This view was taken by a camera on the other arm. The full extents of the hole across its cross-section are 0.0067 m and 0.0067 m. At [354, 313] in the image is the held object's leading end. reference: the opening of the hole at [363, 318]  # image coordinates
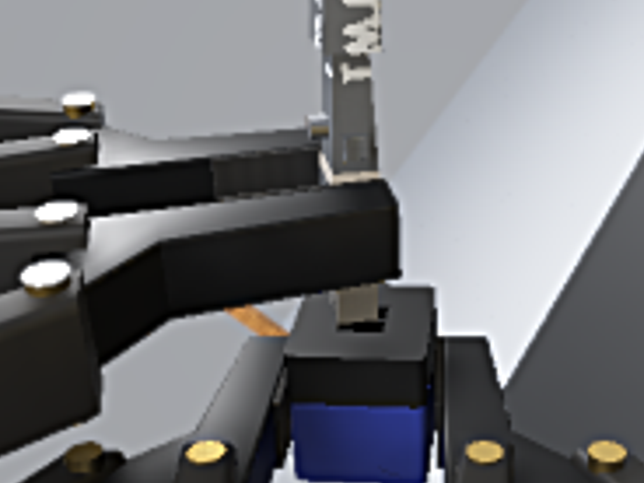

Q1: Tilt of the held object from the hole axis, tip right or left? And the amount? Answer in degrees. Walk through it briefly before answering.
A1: Tip at [354, 313]
30 mm back along its center line: [347, 116]
If it were straight, that would be at [343, 121]
The difference has a component of 4.2 px right
At about 7.46 px/mm, that's 4.2 / 7.46 = 0.6 mm
Its back end leans asin(0.6 / 30) = 1° that way, so its tip points left
So: Left, 1 deg
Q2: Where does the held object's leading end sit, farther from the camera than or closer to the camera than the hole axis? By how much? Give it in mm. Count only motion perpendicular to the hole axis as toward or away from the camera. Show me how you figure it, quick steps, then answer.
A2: Tip at [354, 313], hole at [363, 318]
Gap along the axis ≈ 4.2 mm
Pushed straight in, it lands at [356, 337]
Its miss has a component of 17.9 px closer to the camera
Scale that way ≈ 3.64 px/mm
Offset = 17.9 / 3.64 = 4.9 mm
So: Closer, 4.9 mm
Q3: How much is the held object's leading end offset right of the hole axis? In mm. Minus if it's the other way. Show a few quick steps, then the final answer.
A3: Tip at [354, 313], hole at [363, 318]
Gap along the axis ≈ 4.2 mm
Pushed straight in, it lands at [356, 337]
Its miss has a component of 8.3 px left
Scale that way ≈ 6.65 px/mm
Offset = 8.3 / 6.65 = 1.2 mm
So: -1.2
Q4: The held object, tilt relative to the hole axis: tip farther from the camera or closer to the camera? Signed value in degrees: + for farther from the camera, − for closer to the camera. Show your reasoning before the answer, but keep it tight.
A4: Tip at [354, 313]
30 mm back along its center line: [347, 116]
If it were straight, that would be at [343, 121]
The difference has a component of 6.2 px farther from the camera
At about 2.66 px/mm, that's 6.2 / 2.66 = 2.3 mm
Its back end leans asin(2.3 / 30) = 4° that way, so its tip points closer to the camera
So: -4
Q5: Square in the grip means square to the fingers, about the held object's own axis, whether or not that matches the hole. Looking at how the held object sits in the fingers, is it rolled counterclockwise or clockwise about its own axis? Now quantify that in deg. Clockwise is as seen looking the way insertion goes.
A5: Unclear from this view: somewhere between 31 deg clockwise and 8 deg counterclockwise. A closer look or another angle would help.
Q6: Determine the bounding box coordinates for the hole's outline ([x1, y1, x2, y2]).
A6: [338, 306, 387, 331]
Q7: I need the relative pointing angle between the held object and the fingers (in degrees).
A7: 92 deg
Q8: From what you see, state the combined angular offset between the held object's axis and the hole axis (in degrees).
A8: 5 deg
